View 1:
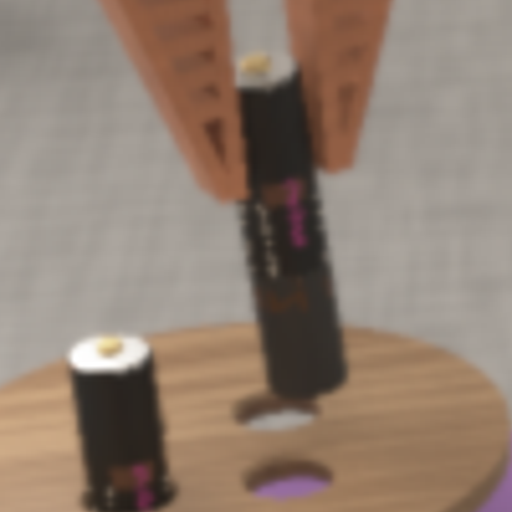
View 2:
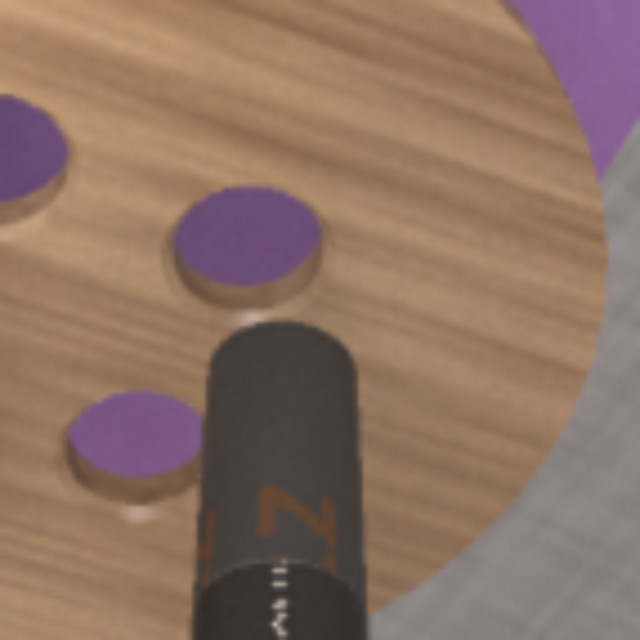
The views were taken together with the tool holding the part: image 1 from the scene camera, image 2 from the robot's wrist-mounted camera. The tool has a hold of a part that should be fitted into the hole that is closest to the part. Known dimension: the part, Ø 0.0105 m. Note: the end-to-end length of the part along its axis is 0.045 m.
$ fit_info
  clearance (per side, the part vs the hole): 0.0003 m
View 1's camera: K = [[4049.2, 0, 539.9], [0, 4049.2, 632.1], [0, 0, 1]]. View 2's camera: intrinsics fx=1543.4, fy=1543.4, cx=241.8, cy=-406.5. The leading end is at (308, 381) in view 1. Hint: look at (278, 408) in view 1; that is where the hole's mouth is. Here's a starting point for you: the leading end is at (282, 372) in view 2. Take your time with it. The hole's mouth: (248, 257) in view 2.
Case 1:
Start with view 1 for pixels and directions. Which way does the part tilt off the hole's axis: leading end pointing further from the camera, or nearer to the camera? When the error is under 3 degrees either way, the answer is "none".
further
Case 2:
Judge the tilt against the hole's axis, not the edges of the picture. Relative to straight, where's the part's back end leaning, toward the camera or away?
It's leaning toward the camera.
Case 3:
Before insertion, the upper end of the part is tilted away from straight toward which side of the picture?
Left
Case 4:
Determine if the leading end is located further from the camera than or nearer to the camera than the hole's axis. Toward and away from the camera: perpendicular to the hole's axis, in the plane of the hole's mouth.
nearer
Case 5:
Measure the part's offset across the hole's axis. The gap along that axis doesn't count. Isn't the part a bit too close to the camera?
Yes
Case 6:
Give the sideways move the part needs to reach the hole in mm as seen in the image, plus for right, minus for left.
-4.3 mm
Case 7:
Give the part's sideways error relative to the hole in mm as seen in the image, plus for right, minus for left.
+4.3 mm
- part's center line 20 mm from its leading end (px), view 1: (285, 243)
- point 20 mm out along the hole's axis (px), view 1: (261, 265)
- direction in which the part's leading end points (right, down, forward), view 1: [0.11, 0.83, 0.55]
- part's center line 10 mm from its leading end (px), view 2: (280, 503)
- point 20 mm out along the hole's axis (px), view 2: (265, 499)
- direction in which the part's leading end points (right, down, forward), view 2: [0.03, -0.37, 0.93]
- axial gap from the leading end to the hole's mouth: 5.1 mm
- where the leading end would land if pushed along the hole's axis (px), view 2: (277, 316)
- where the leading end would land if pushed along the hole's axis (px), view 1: (312, 417)
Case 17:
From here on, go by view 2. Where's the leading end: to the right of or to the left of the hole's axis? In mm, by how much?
right, 1.7 mm
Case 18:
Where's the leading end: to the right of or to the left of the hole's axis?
right
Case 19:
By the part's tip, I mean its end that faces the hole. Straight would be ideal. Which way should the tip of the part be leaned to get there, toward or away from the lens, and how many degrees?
Away from the lens, 3.0°
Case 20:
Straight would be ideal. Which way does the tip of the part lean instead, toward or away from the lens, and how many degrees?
Toward the lens, 3.0°
